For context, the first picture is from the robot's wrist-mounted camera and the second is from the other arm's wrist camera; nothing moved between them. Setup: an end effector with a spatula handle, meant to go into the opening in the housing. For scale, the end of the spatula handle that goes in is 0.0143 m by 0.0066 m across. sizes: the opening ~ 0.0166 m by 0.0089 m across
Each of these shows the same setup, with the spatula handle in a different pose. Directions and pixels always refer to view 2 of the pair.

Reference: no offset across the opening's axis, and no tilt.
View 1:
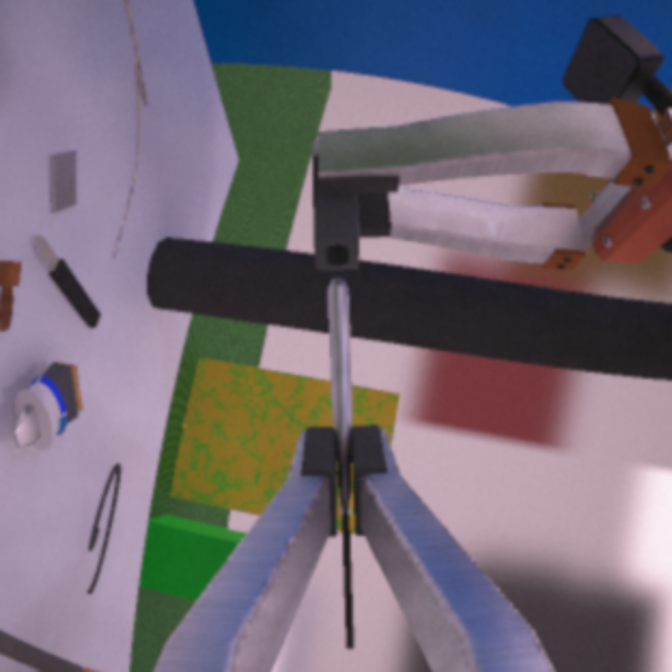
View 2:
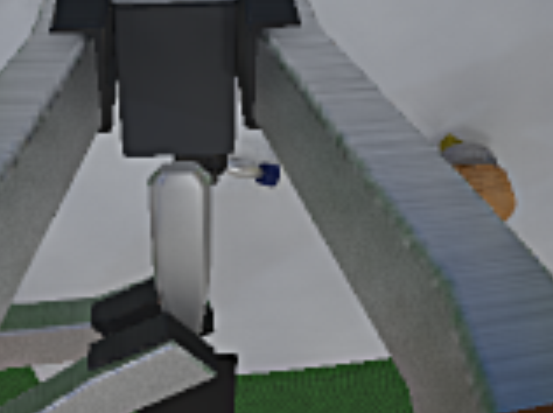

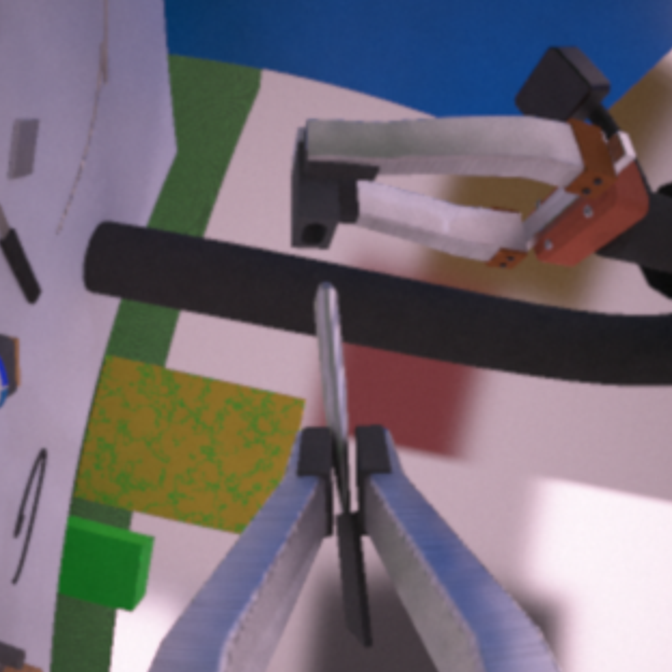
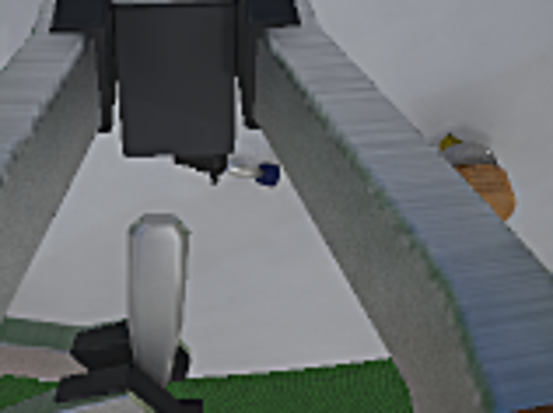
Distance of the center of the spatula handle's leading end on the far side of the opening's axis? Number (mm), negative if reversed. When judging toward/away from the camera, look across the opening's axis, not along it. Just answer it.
-2.6

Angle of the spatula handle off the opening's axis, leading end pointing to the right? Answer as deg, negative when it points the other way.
4

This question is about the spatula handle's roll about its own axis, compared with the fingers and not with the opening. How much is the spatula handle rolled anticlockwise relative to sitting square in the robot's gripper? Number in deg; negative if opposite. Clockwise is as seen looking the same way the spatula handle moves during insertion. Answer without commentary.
-10

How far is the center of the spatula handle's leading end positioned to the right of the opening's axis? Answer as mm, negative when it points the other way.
-4.8

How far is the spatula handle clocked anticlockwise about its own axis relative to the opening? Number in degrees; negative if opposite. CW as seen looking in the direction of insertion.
1
